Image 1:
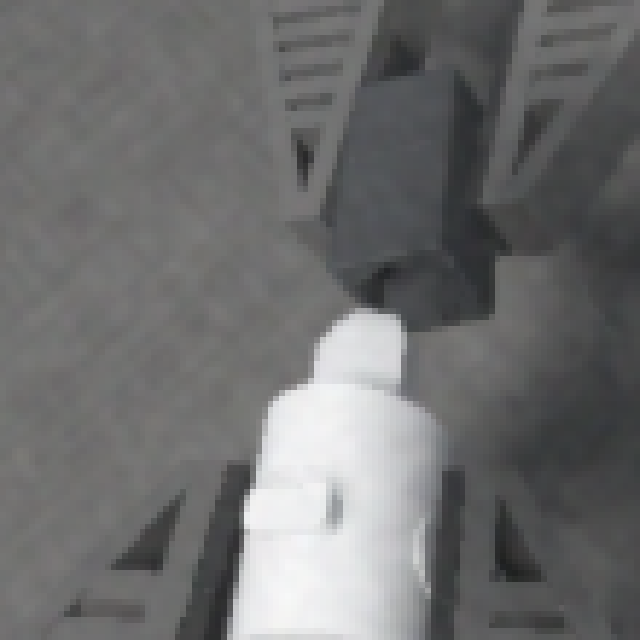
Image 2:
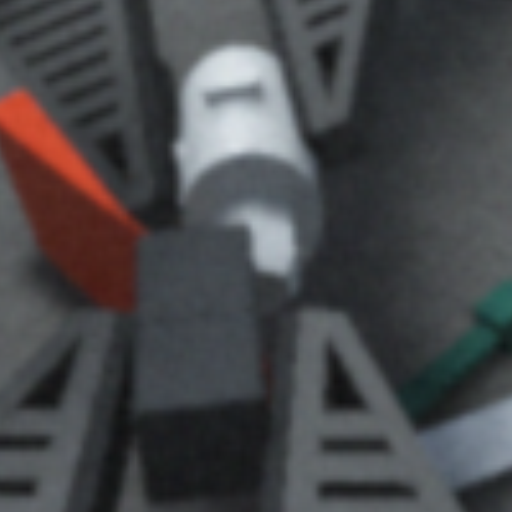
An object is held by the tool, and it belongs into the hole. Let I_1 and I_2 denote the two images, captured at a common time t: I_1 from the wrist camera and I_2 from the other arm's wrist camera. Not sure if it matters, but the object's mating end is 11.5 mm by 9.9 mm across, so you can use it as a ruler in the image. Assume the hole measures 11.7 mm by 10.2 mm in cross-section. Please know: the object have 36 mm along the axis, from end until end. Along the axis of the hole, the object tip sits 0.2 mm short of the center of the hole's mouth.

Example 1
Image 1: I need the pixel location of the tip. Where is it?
(373, 330)
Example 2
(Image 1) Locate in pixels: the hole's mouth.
(411, 295)
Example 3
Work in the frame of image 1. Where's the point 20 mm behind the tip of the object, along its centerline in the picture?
(351, 504)
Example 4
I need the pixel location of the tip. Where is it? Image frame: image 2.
(259, 292)
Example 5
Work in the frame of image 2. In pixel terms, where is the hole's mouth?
(199, 271)
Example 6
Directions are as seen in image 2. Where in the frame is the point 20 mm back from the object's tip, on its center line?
(250, 184)
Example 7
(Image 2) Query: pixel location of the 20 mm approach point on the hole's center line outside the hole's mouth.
(195, 163)
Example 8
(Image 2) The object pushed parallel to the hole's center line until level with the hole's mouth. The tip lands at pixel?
(259, 293)
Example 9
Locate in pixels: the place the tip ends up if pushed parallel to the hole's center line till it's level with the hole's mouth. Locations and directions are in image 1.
(373, 328)
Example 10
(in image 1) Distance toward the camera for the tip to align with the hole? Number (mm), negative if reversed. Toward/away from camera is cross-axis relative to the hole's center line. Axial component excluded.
7.5
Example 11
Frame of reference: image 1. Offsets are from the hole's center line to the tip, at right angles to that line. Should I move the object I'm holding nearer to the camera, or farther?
I should move it nearer.
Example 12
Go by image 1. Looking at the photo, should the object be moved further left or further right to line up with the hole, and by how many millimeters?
Further right, 3.6 mm
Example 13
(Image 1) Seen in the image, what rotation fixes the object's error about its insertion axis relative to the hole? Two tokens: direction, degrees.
anticlockwise 6
